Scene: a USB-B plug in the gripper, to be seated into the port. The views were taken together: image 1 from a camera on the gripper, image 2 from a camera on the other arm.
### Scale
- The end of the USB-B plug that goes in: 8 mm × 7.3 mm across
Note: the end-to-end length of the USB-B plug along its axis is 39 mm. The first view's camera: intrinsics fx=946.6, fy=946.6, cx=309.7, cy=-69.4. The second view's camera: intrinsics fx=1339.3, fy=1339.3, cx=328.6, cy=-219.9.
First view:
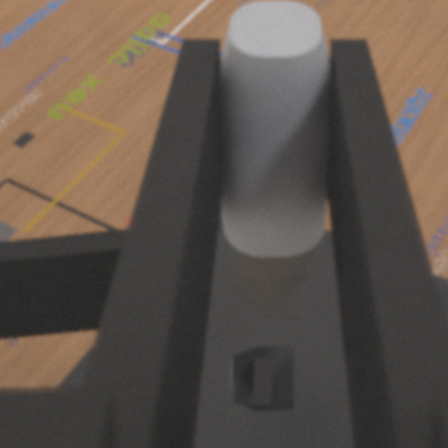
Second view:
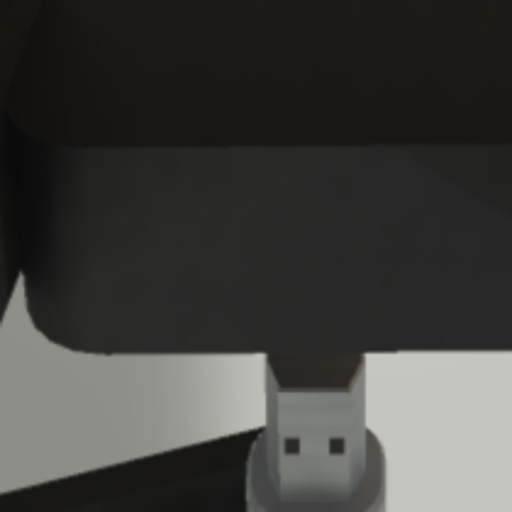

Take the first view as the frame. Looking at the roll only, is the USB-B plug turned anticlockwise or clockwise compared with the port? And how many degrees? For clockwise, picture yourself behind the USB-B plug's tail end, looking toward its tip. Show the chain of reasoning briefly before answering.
Across its tip, its midline runs from [243, 288] to [304, 287]
Matched to the port, that would run from [243, 287] to [304, 288]
So it's rolled about 1° anticlockwise
So: Anticlockwise, 1°
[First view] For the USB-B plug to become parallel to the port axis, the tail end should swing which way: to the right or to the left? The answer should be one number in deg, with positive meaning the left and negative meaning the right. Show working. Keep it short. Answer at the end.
Tip at [274, 287]
30 mm back along its center line: [275, 96]
If it were straight, that would be at [268, 96]
The difference has a component of 6.3 px to the right
At about 9.73 px/mm, that's 6.3 / 9.73 = 0.6 mm
Its tail end leans asin(0.6 / 30) = 1° that way, so its tip points to the left
So: 1
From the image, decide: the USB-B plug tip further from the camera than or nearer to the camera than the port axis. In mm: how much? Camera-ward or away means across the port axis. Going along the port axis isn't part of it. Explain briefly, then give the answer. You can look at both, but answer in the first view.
The first view: tip at [274, 287], port at [261, 377]
The second view: tip at [314, 354], port at [293, 207]
Let g be the gap along the axis, d the offset away from the first view's camera, and s the offset to the right in the first view
s ≈ 1.9 mm
In the first view it looks 9.6 mm out along the axis: 0.55 g + 0.84 d - 0.01 s = 9.6
In the second view it looks 11.2 mm out along the axis: 0.79 g + 0.06 d - 0.61 s = 11.2
Solving: g = 15.5 mm, d = 1.3 mm
So: Further, 1.3 mm
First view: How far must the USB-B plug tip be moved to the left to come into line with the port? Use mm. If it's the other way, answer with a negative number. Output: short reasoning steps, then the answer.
Tip at [274, 287], port at [261, 377]
Gap along the axis ≈ 15.5 mm
Pushed straight in, it lands at [276, 367]
Its miss has a component of 14.6 px to the right
Scale that way ≈ 7.87 px/mm
Offset = 14.6 / 7.87 = 1.9 mm
So: 1.9
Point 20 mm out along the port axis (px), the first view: [257, 272]
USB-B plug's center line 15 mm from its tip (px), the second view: [317, 493]
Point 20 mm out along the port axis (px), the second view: [297, 416]
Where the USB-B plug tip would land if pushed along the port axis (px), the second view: [312, 192]
